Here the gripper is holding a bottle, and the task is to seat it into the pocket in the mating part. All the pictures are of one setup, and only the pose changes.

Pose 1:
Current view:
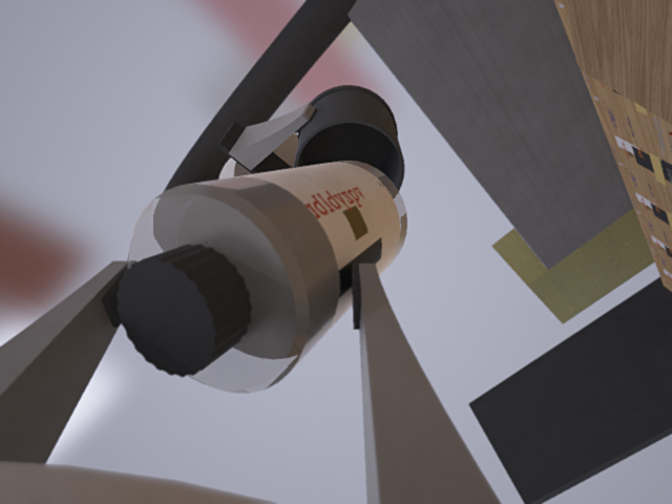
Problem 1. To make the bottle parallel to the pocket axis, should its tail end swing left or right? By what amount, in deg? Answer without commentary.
right, 21°
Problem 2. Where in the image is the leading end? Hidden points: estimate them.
(350, 220)
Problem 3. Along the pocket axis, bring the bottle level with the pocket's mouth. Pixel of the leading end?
(349, 181)

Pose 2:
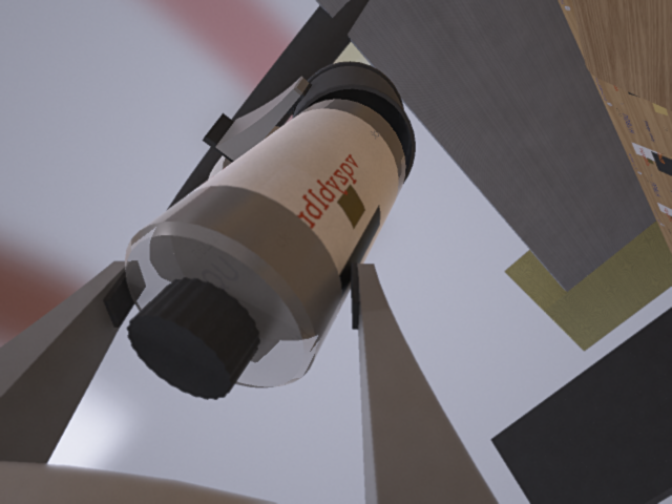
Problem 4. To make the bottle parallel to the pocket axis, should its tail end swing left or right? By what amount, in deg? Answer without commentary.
right, 20°
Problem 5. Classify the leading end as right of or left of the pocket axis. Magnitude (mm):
left, 2.4 mm
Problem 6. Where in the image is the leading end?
(344, 162)
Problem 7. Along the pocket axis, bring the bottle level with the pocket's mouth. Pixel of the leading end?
(344, 155)
